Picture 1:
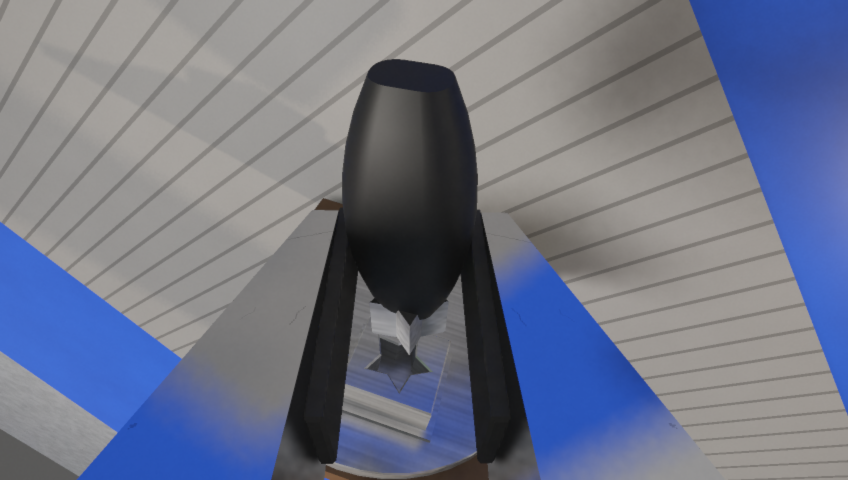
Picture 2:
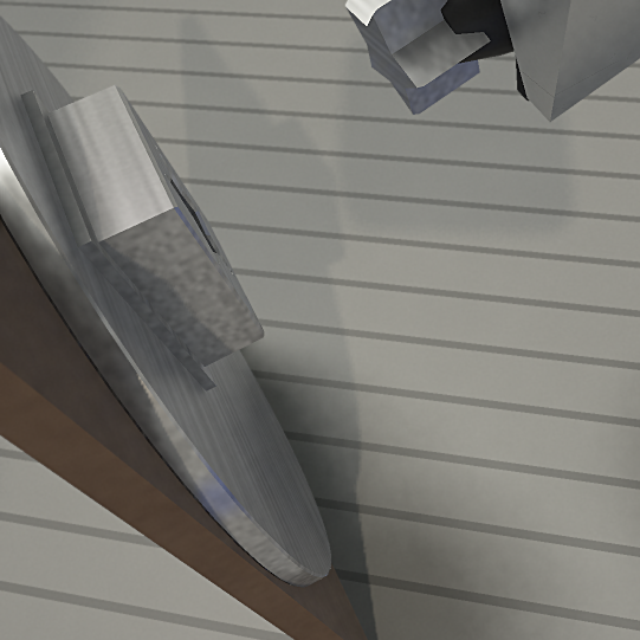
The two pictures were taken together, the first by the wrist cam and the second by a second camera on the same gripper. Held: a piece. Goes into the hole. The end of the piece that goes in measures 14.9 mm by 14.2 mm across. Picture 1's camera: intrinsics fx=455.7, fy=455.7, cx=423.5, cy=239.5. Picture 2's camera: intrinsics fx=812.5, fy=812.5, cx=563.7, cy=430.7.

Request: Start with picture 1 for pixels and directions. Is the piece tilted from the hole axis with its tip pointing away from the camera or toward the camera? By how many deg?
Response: Away, 4°
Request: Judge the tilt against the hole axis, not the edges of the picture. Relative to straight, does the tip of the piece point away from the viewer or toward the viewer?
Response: away
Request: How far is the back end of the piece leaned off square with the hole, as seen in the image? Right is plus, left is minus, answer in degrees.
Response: -8°
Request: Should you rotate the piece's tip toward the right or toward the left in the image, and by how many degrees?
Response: Toward the left, 8°
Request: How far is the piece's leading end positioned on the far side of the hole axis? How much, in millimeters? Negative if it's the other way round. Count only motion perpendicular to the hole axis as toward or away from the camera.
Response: -9
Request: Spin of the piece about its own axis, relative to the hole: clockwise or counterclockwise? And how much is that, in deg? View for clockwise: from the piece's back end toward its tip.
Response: 0°
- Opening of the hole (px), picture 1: [398, 360]
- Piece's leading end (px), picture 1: [408, 323]
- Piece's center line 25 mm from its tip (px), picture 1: [409, 239]
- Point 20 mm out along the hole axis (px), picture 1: [411, 314]
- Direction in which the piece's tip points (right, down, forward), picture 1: [-0.03, 0.70, 0.71]
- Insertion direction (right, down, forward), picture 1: [-0.18, 0.72, 0.67]
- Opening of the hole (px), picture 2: [195, 215]
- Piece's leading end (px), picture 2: [384, 59]
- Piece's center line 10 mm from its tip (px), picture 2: [449, 16]
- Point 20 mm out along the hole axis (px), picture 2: [340, 148]
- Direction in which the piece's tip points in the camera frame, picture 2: [-0.77, 0.61, -0.17]
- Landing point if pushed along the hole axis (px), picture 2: [157, 160]
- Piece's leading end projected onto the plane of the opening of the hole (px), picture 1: [390, 391]
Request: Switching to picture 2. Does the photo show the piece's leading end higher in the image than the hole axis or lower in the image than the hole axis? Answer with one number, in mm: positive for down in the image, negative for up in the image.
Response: -7
